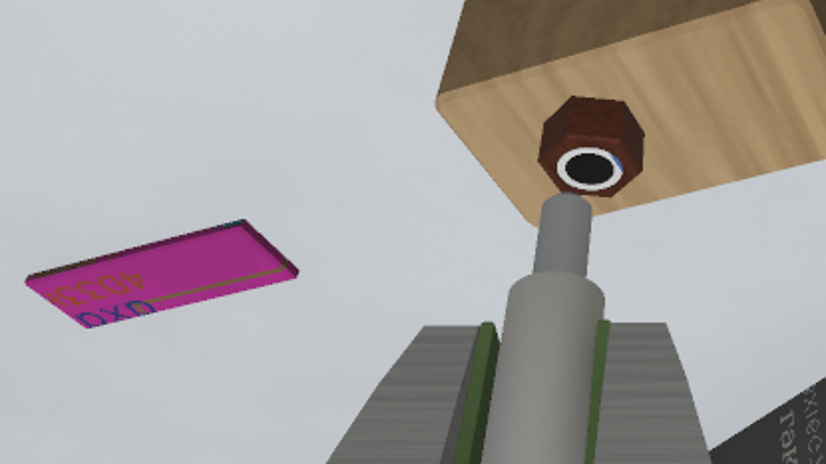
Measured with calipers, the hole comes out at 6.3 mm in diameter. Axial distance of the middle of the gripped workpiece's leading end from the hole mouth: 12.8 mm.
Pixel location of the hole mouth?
(589, 169)
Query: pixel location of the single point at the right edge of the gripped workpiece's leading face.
(585, 204)
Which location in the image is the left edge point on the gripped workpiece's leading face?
(550, 201)
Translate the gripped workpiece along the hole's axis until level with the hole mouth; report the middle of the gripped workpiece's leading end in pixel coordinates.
(579, 112)
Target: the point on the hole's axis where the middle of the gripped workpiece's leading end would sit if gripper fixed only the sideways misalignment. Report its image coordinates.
(579, 259)
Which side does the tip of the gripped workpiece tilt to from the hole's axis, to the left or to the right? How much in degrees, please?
1 degree left
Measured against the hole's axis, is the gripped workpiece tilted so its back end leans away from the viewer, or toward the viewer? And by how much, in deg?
1 degree away
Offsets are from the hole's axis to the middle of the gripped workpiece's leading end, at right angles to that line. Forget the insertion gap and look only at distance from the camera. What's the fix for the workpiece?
Move it away from the camera.
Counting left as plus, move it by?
-2 mm
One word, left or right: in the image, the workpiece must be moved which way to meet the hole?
right
